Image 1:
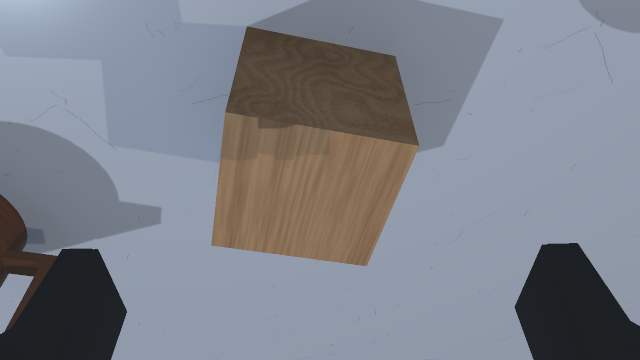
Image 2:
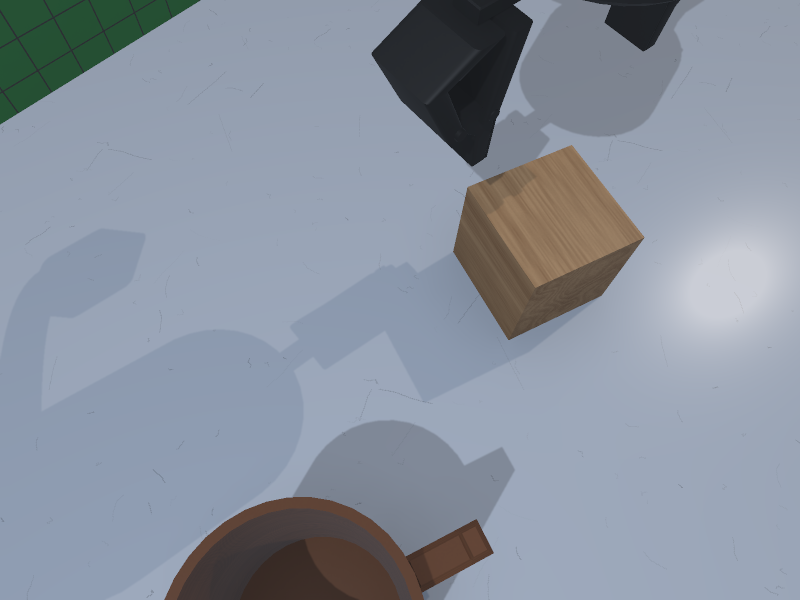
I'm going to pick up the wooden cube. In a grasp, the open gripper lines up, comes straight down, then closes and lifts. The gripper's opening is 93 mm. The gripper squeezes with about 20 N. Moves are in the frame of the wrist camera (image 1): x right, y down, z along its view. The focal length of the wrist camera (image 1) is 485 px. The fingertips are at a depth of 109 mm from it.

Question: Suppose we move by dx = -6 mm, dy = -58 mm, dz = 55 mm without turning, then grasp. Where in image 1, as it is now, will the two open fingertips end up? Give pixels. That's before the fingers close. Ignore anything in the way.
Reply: (165, 75) and (440, 72)

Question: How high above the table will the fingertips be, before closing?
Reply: 37 mm

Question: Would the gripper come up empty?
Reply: Yes
